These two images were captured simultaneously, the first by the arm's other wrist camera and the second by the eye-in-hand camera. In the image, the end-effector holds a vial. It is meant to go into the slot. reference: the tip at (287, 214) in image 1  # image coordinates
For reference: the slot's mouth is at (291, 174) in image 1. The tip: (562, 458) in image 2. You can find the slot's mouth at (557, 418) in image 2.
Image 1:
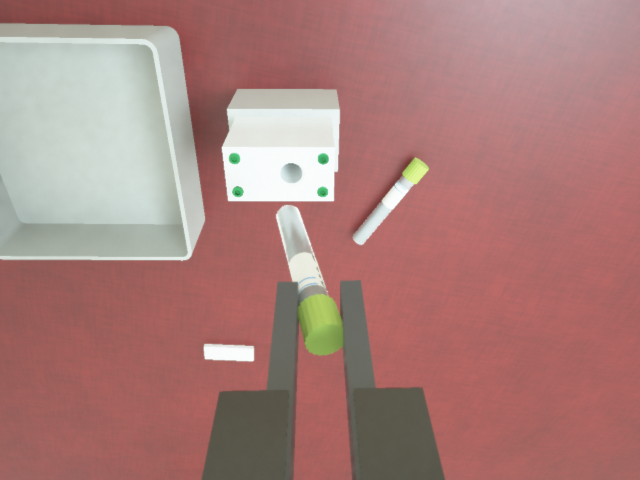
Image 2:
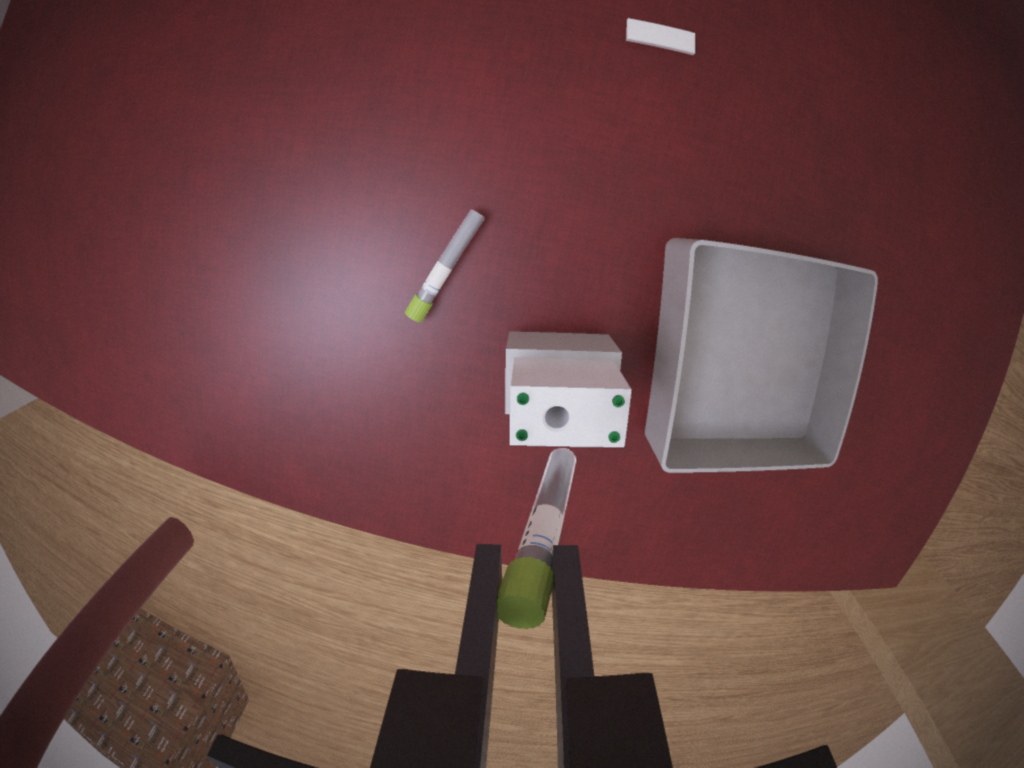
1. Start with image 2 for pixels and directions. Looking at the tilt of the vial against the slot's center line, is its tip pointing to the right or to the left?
Right
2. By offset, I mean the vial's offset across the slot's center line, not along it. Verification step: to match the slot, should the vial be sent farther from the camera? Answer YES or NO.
YES
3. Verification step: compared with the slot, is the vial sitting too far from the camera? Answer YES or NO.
NO
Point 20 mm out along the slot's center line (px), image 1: (289, 192)
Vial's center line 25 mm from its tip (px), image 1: (297, 246)
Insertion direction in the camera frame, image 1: [-0.01, -0.55, 0.84]
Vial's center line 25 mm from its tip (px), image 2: (552, 495)
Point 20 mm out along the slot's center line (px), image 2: (560, 438)
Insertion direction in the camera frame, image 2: [0.04, -0.34, 0.94]
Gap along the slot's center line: 38.2 mm
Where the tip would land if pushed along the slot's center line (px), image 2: (557, 416)
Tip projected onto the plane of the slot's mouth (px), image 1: (291, 175)
